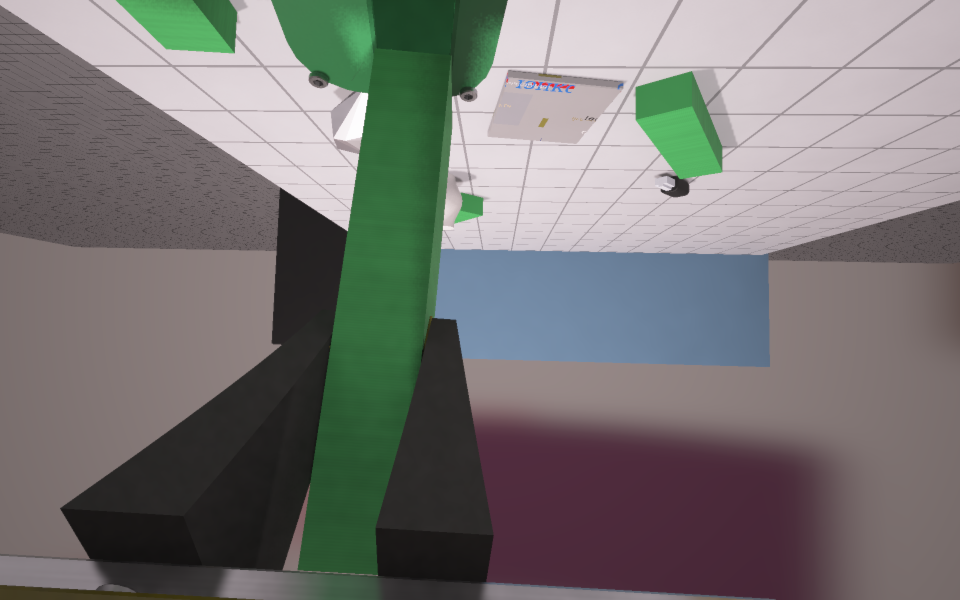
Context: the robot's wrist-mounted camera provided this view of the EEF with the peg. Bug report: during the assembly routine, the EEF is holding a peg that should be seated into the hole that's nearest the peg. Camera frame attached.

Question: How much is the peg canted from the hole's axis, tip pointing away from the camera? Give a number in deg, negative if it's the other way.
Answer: 3
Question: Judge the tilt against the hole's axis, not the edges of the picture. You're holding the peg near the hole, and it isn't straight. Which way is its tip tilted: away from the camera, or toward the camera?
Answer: away
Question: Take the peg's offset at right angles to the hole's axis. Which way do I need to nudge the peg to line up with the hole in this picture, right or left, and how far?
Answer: Left, 1.9 mm
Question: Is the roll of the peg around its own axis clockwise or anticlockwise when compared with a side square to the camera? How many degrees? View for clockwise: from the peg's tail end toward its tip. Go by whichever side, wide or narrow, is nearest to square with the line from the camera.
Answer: Anticlockwise, 9°
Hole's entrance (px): (413, 33)
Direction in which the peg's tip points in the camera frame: [0.07, -0.97, 0.24]
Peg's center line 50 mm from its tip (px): (399, 249)
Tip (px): (418, 91)
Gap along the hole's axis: 5.3 mm
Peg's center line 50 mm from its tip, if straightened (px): (412, 253)
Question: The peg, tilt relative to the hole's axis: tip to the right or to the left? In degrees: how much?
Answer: Right, 4°
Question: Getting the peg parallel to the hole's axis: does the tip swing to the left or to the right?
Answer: Left
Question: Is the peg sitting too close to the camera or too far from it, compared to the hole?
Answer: Too far
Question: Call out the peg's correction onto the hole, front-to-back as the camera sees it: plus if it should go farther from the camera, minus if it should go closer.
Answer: -16.4 mm
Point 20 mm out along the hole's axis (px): (410, 101)
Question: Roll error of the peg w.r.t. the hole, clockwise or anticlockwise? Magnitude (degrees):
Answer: Anticlockwise, 5°
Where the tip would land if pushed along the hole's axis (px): (418, 76)
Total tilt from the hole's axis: 5°
